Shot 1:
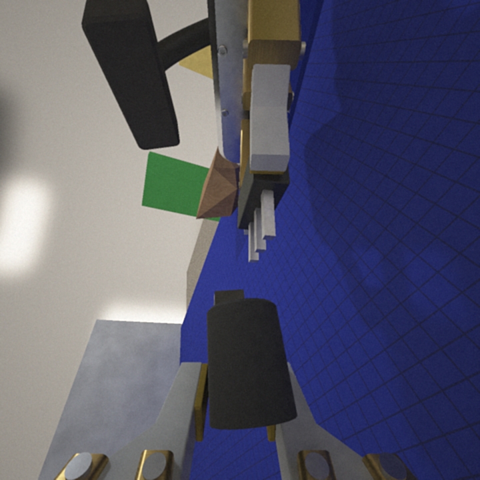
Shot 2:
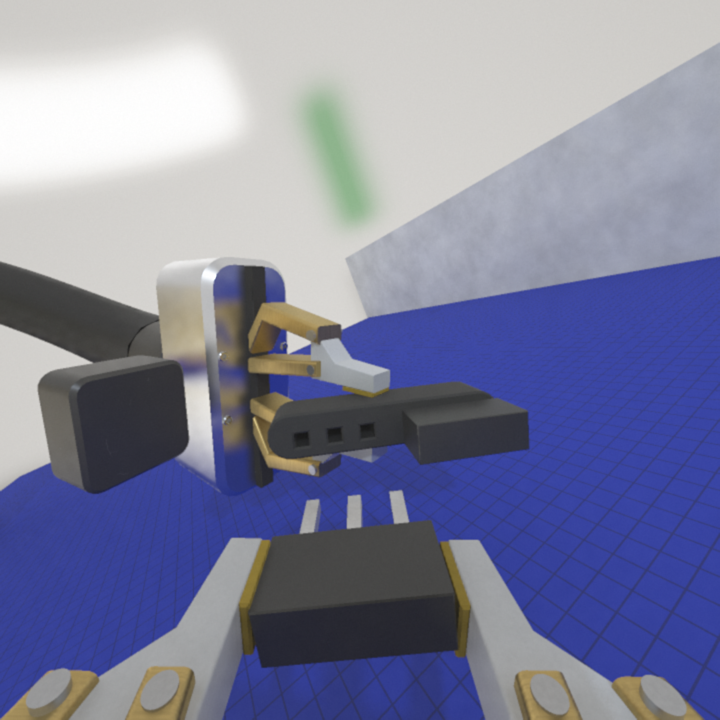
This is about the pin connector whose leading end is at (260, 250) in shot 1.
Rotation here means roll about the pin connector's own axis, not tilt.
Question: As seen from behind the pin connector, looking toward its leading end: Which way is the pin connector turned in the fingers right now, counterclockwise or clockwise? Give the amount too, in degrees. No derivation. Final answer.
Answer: 7° counterclockwise
